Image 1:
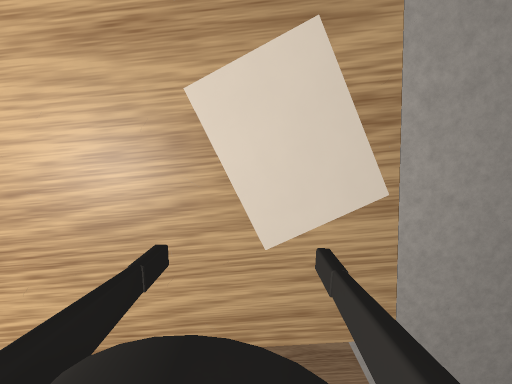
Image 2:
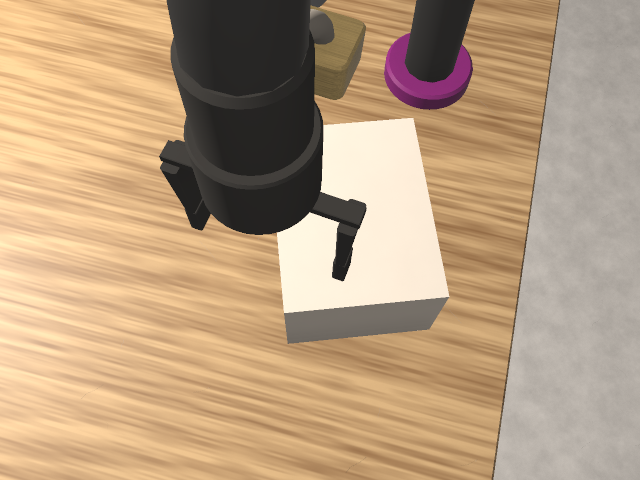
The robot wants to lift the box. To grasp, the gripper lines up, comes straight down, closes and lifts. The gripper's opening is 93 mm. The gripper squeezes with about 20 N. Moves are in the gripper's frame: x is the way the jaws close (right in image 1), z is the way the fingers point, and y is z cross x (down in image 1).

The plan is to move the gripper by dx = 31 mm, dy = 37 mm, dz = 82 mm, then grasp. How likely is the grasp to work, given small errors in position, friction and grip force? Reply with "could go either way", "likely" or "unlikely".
unlikely
